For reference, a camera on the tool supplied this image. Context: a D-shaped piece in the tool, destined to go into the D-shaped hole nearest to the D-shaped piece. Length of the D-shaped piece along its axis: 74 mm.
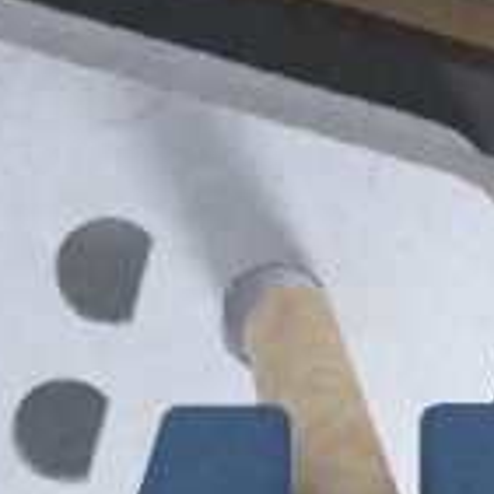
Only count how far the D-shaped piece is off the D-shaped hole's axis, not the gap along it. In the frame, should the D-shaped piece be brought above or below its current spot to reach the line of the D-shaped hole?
Above

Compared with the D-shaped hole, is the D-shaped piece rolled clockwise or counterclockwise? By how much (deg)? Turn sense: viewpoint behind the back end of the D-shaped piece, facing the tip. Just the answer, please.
17° counterclockwise

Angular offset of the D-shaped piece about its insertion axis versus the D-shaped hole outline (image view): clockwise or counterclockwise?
counterclockwise

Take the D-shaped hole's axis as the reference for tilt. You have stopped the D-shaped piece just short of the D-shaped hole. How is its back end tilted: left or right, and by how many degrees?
Right, 7°

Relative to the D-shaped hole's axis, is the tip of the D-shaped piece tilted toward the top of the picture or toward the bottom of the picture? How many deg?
4° up

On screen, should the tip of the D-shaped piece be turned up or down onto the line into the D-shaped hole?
down

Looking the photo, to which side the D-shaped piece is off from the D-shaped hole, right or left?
Right
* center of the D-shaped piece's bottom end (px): (296, 333)
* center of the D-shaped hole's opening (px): (276, 320)
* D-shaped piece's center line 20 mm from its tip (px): (315, 396)
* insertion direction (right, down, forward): [-0.02, -0.25, 0.97]
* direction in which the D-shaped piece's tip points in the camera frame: [-0.14, -0.32, 0.94]

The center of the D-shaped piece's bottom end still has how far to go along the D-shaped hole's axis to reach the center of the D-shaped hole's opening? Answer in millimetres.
Can't tell exactly when looking along the axis: probably 0 to 14 mm. A look from the side would settle it.
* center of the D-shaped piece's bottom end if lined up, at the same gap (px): (276, 322)
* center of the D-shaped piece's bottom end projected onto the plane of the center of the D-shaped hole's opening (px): (296, 331)
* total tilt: 8°
